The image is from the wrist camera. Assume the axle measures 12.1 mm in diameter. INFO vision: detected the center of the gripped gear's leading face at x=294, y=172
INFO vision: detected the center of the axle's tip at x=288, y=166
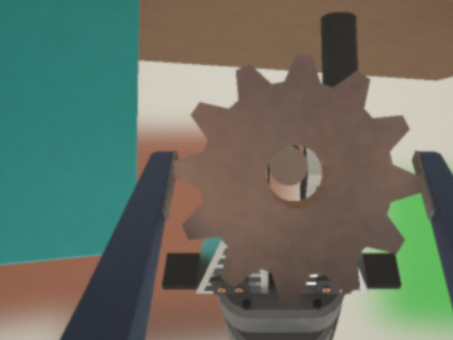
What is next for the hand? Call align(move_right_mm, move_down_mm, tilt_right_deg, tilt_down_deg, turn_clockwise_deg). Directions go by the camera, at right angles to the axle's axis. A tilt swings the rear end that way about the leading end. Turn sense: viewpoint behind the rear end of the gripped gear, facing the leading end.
align(-0.6, -0.4, 0, 0, 0)

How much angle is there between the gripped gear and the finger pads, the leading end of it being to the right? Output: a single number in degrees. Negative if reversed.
0

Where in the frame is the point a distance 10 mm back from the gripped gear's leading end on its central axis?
x=296, y=175

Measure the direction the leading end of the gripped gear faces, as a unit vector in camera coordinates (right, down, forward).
[0.00, 0.08, 1.00]

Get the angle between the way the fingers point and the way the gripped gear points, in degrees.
49 degrees

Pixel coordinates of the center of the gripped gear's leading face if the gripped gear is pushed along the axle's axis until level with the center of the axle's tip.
x=290, y=167

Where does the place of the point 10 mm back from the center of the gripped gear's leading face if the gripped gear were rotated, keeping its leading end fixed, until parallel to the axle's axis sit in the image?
x=296, y=176
